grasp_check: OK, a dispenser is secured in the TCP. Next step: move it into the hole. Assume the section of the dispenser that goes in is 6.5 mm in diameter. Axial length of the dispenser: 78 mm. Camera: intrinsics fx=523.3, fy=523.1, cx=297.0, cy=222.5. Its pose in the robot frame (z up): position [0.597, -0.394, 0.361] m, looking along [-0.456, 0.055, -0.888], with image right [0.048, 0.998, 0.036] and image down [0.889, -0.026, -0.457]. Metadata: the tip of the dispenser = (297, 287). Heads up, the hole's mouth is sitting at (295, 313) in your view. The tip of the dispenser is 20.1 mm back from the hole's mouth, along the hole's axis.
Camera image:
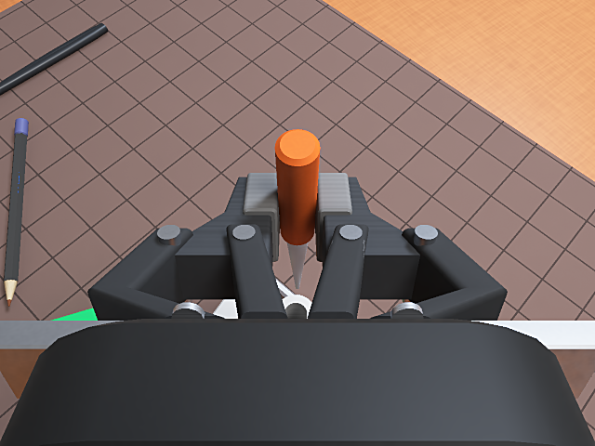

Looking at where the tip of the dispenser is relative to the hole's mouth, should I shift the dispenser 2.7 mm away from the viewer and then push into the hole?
No. That move goes the wrong way. Tilt the dispenser's top 2° to the right, pivoting on its tip. Move the dispenser 2.7 mm toward the viewer. Then push it straight in.

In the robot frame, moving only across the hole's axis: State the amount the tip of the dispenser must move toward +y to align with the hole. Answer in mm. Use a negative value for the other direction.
0.0

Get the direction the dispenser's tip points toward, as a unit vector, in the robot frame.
[0.01, 0.04, -1.00]

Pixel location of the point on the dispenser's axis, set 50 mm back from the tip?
(297, 214)

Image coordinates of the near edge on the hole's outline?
(294, 325)

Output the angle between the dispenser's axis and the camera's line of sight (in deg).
21°

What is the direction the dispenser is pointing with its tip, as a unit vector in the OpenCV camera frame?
[0.00, 0.47, 0.89]

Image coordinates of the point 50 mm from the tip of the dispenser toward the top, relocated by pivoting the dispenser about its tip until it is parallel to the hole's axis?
(304, 215)

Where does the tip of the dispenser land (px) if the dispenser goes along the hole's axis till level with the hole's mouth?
(295, 306)
